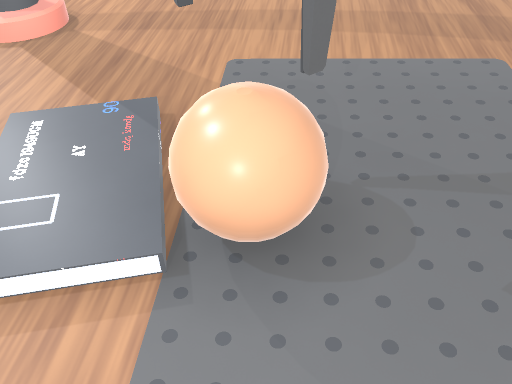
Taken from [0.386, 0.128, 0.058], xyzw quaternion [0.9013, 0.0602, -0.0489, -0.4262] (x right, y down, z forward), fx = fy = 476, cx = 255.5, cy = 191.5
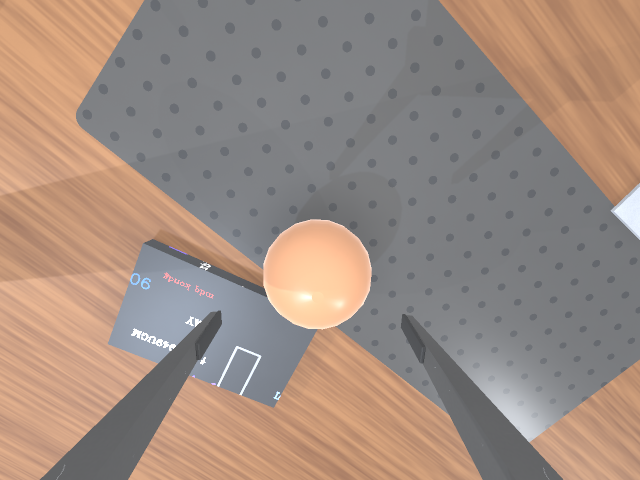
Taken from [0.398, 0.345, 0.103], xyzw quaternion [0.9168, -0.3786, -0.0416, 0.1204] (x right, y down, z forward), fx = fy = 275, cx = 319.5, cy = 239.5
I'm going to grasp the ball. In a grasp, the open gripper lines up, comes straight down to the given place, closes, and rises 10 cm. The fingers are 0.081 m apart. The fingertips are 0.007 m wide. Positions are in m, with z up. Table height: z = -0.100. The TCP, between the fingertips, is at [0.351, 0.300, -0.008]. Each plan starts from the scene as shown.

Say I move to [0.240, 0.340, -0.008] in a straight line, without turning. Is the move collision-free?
Yes

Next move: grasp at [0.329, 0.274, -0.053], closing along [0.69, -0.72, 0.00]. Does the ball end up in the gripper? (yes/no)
no

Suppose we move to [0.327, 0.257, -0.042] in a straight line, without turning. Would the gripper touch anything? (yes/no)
no

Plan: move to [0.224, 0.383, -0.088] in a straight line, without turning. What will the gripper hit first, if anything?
The ball
